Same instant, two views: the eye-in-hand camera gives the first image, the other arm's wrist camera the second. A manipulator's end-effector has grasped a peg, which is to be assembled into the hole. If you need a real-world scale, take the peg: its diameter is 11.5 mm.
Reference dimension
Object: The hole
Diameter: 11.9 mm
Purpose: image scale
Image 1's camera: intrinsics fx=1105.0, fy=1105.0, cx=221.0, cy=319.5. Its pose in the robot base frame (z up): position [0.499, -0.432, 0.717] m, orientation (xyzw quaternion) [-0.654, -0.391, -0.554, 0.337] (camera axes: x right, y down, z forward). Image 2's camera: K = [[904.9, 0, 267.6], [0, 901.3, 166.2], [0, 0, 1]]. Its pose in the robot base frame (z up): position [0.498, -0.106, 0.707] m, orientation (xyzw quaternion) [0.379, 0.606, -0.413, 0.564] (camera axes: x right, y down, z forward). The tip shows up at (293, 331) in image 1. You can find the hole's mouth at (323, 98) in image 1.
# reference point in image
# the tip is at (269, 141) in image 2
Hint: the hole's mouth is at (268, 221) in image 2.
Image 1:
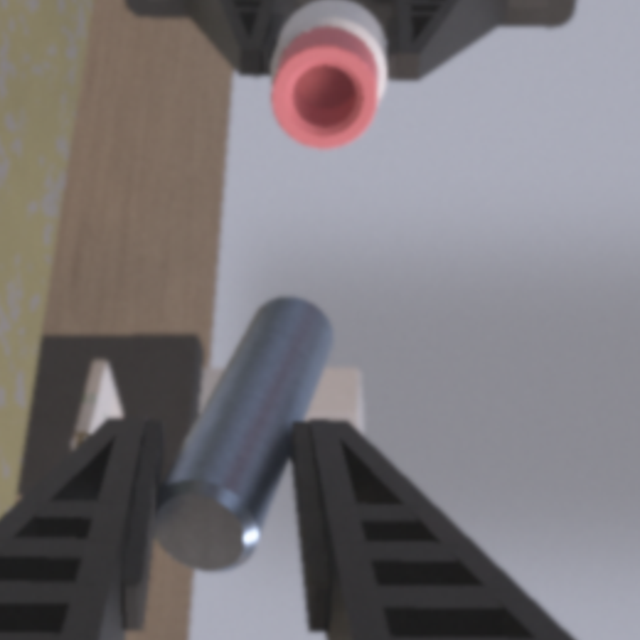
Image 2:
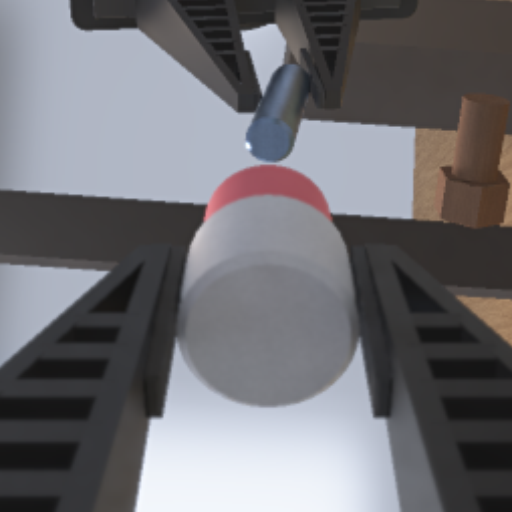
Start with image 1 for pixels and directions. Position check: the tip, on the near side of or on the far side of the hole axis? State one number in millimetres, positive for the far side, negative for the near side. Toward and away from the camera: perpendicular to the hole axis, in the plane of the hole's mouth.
12
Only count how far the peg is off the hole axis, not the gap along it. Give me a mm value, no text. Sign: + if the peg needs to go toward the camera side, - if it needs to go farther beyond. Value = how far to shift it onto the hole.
12
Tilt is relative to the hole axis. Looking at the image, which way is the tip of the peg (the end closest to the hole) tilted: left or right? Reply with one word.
right
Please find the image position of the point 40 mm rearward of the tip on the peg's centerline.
(213, 504)
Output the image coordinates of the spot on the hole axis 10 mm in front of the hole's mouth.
(321, 115)
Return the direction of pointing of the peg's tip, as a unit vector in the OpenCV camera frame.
[0.26, -0.44, 0.86]
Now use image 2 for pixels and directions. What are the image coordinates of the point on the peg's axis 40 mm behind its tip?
(289, 88)
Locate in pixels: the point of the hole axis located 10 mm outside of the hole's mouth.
(268, 195)
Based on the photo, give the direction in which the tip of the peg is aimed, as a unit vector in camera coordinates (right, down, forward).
[-0.13, 0.39, -0.91]
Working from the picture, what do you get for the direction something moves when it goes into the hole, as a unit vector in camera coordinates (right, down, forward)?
[0.00, 0.37, -0.93]
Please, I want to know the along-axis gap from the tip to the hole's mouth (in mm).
68 mm
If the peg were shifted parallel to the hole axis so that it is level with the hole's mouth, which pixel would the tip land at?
(269, 287)
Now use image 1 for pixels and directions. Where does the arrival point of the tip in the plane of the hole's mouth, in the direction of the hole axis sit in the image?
(320, 159)
